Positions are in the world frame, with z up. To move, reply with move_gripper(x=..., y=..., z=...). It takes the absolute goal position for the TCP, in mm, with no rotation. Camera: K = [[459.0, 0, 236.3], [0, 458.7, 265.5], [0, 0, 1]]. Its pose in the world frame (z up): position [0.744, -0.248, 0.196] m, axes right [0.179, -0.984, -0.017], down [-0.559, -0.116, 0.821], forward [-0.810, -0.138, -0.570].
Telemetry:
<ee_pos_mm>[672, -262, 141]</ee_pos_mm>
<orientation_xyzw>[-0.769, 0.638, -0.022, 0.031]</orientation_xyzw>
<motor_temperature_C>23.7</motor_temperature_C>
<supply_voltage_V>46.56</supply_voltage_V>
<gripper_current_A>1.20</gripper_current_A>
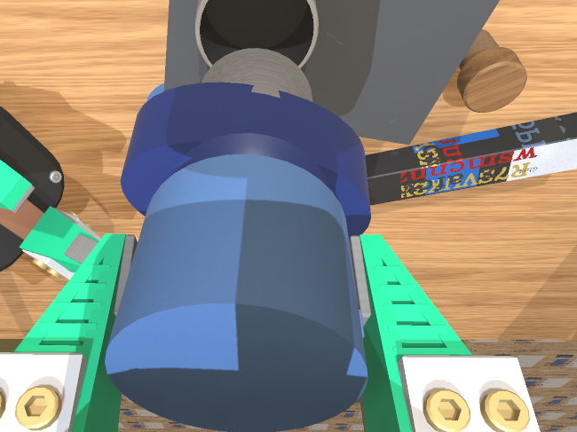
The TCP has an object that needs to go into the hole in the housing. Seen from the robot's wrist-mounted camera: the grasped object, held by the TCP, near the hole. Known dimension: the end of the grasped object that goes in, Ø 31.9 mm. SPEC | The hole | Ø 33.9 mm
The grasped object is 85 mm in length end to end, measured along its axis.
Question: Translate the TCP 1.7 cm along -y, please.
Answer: move_gripper(x=672, y=-279, z=141)

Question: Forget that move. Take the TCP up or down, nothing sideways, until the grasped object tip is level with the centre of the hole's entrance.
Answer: move_gripper(x=672, y=-262, z=117)
